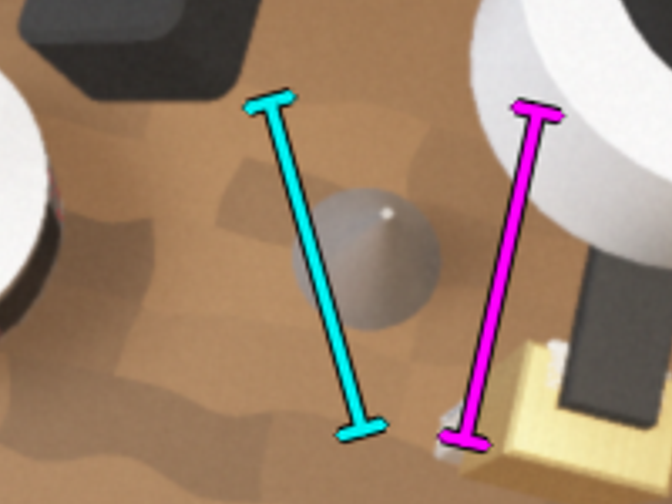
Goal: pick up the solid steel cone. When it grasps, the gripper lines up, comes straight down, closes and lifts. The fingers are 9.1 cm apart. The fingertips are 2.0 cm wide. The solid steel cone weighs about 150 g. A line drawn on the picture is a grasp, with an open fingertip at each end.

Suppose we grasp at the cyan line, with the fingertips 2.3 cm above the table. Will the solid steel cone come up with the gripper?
No.
